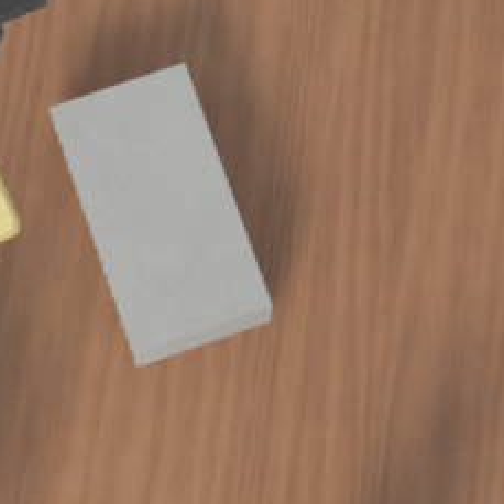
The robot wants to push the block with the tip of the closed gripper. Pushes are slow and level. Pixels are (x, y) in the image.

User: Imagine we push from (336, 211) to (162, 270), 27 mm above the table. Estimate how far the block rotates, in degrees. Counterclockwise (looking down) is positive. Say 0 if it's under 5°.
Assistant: -38
